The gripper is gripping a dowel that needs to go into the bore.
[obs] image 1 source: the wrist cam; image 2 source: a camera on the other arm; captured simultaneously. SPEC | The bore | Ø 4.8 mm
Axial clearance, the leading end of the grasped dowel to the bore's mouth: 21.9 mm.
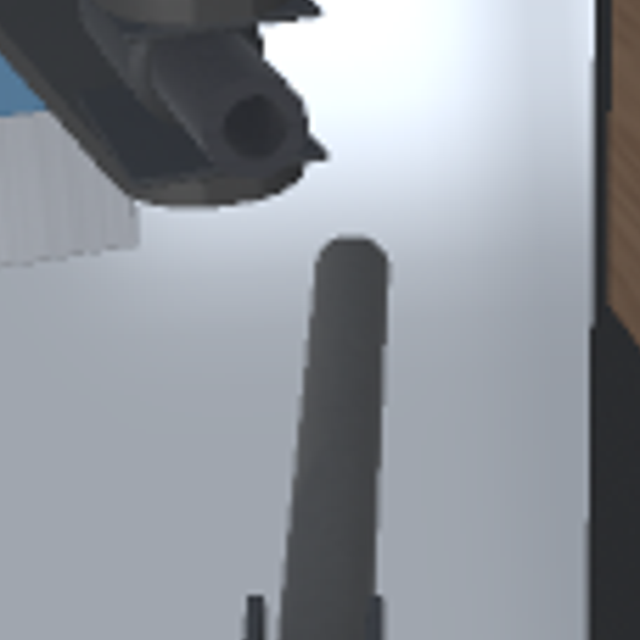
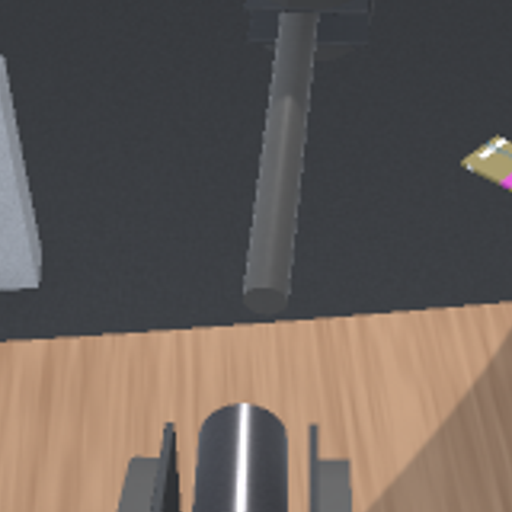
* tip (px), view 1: (352, 267)
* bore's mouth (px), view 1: (255, 127)
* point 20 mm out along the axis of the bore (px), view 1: (346, 230)
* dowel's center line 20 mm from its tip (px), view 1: (338, 446)
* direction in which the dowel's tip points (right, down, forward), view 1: [-0.01, -0.41, 0.91]
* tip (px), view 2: (265, 301)
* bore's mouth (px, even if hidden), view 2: (242, 439)
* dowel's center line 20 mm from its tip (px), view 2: (282, 156)
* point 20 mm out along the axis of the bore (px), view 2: (248, 314)
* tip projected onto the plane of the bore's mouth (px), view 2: (262, 436)
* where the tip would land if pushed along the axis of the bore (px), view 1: (252, 150)
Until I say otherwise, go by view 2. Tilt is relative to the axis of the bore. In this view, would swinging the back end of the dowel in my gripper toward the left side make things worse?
No
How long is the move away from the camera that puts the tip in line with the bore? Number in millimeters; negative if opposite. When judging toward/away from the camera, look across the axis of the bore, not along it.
0.4
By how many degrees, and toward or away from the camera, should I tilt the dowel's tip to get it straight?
21 degrees, toward the camera.
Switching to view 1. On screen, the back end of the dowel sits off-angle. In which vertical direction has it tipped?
Down
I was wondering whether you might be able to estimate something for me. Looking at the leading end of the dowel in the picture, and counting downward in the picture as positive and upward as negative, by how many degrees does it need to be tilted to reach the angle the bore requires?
+6°
